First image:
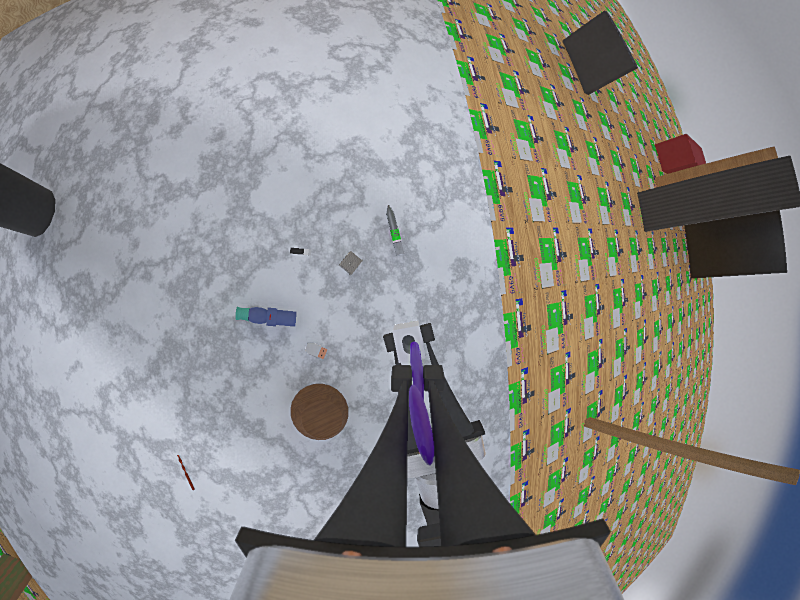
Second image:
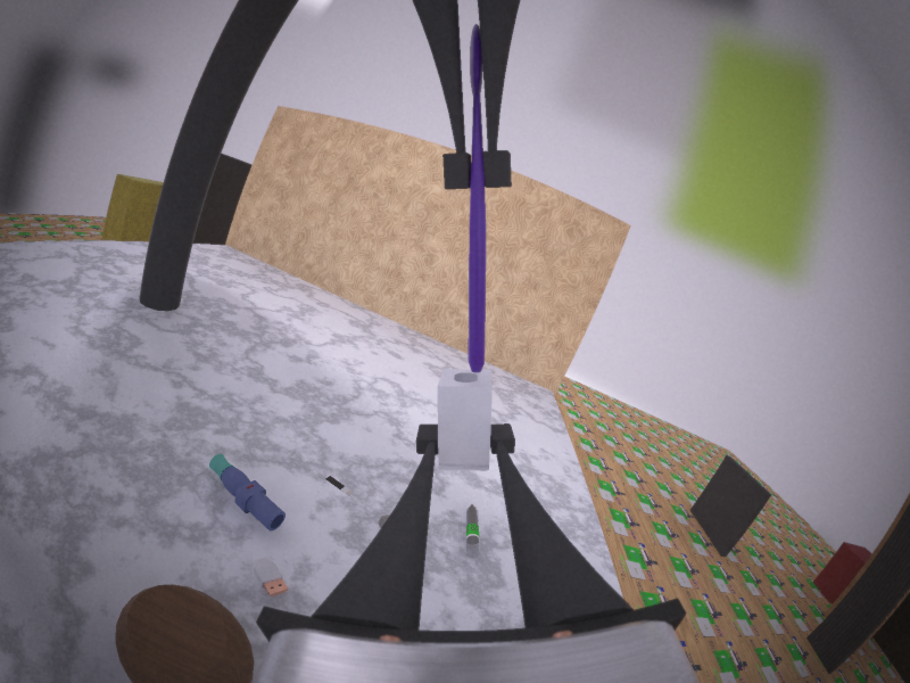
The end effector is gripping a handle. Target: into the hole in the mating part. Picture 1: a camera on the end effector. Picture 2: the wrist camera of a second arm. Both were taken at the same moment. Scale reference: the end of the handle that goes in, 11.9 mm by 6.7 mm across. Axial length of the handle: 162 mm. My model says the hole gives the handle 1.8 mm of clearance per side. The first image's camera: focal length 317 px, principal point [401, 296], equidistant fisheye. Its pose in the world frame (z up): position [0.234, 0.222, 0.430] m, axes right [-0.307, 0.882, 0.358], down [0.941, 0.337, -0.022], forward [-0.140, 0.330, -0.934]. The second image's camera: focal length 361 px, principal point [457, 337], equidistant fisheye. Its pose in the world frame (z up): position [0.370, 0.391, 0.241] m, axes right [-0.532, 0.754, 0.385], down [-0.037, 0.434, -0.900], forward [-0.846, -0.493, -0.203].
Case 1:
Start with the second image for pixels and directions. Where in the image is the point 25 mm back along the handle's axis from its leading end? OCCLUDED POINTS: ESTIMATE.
[476, 312]
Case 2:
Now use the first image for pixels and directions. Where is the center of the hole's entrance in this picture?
[409, 344]
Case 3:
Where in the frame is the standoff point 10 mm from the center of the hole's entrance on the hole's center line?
[409, 346]
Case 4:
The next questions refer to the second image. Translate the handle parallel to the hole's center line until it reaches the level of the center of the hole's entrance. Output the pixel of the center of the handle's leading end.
[476, 379]
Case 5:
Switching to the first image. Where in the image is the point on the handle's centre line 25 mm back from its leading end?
[415, 354]
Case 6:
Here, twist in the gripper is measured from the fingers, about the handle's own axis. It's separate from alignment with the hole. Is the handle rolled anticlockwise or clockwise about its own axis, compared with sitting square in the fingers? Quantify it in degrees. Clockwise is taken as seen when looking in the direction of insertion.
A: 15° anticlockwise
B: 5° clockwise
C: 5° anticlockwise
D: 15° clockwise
A
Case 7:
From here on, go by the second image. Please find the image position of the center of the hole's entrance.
[466, 377]
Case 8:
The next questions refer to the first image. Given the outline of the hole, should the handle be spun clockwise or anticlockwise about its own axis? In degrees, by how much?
Clockwise, 4°
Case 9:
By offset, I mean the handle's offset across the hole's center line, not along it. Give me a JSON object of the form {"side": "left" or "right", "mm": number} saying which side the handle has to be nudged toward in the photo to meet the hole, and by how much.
{"side": "left", "mm": 4.9}
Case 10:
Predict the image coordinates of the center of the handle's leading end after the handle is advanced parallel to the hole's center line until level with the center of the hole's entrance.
[415, 346]
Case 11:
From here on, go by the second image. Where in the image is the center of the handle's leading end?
[476, 370]
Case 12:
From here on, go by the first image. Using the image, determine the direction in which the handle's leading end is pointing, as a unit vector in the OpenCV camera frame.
[0.02, -0.03, 1.00]
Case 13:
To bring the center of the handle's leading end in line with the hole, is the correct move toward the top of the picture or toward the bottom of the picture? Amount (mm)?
Up, 2.1 mm
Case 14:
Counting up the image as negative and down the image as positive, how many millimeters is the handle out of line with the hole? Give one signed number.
+2.1 mm
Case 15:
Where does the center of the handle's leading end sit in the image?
[415, 347]
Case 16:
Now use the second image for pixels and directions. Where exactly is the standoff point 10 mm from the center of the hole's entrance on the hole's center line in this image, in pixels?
[466, 355]
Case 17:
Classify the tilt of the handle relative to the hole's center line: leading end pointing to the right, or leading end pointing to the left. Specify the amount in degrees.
0°
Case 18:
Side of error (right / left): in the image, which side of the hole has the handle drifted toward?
Right
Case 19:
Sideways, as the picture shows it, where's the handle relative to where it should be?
Too far right
